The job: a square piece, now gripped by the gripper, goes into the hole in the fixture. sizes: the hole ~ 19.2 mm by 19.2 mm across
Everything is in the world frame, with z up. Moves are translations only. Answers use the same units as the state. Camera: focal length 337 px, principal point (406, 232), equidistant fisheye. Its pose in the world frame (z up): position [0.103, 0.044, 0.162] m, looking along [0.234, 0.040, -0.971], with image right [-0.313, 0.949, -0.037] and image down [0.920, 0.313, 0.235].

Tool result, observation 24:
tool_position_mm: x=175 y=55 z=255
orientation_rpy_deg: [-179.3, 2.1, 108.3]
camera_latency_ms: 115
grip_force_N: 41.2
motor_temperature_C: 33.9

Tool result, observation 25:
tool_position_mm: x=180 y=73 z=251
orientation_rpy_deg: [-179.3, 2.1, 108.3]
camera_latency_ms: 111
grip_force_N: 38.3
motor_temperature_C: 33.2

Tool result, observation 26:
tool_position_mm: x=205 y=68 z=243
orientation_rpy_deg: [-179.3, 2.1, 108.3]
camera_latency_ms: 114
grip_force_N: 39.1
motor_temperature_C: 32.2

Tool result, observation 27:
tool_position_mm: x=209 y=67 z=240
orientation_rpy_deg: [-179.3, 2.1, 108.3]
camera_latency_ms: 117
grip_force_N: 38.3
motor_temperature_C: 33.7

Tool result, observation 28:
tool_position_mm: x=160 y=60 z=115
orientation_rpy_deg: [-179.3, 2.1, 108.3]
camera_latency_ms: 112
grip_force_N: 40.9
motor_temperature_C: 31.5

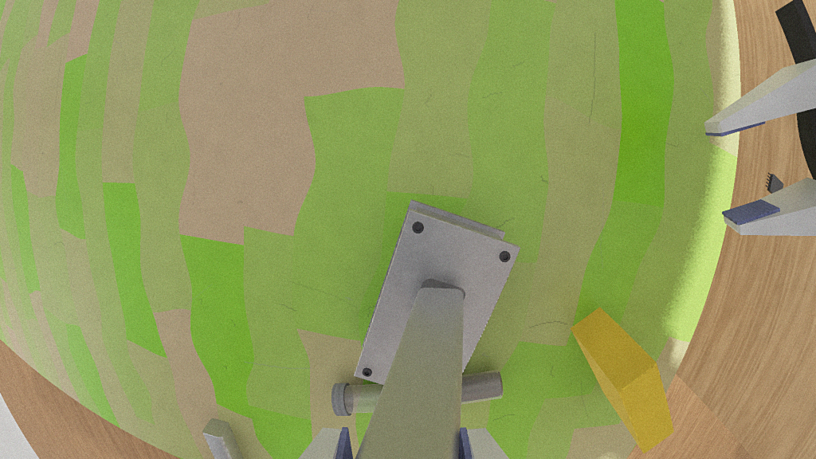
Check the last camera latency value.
112 ms
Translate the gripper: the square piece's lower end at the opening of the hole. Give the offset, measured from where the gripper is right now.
x=0 y=0 z=-6
